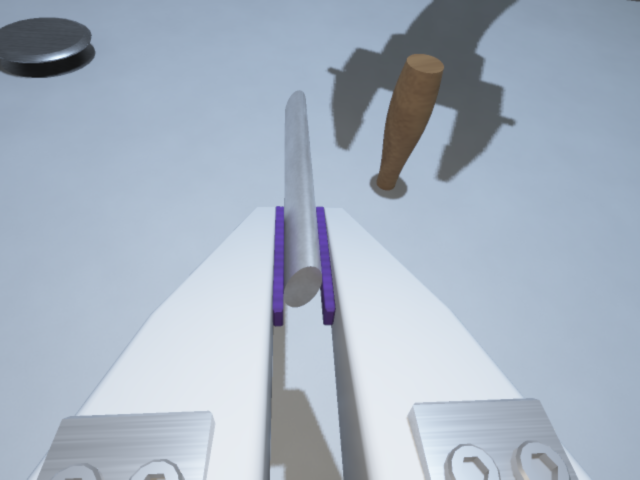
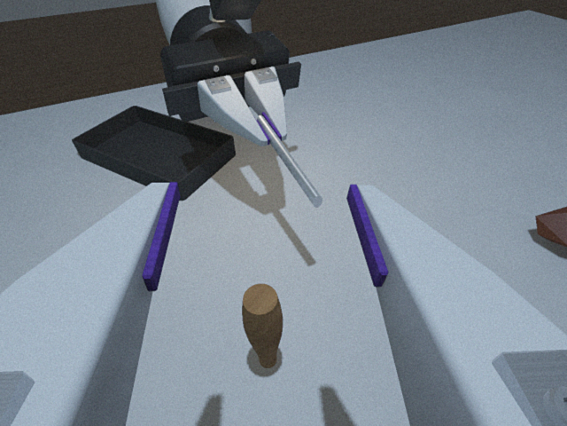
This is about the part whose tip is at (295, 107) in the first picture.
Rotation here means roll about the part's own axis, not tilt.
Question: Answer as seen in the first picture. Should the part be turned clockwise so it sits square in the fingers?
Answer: No

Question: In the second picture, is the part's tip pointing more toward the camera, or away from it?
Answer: Toward

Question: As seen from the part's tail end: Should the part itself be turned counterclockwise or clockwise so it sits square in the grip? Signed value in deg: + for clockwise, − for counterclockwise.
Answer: -16
